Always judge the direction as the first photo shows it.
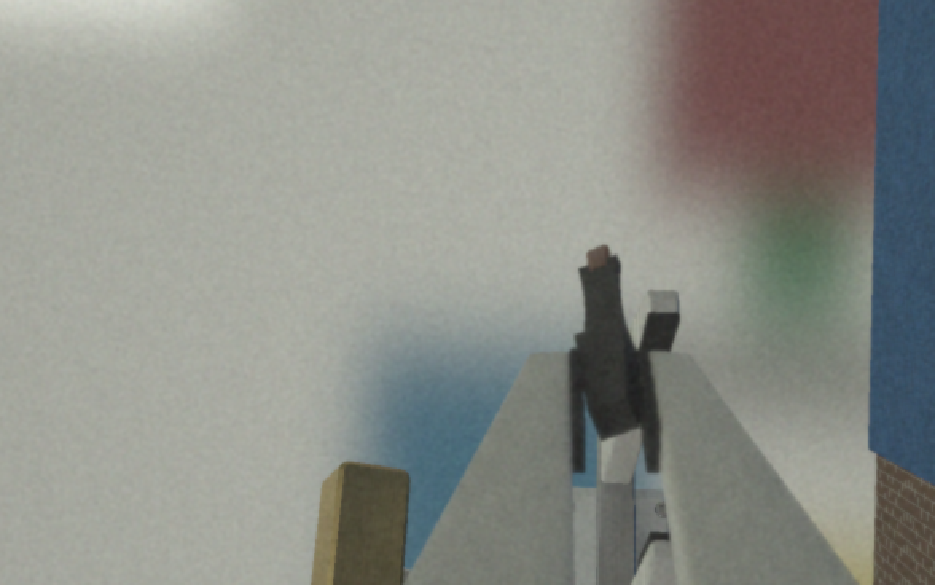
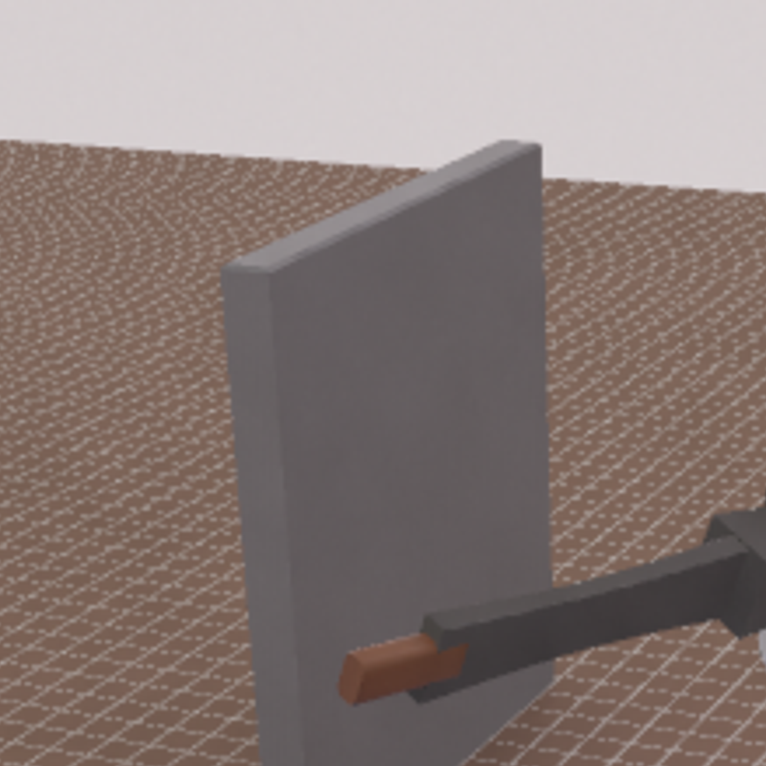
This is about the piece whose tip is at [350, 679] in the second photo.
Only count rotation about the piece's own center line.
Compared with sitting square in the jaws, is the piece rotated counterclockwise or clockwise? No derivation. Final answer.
Counterclockwise

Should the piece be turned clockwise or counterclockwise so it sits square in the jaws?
Clockwise
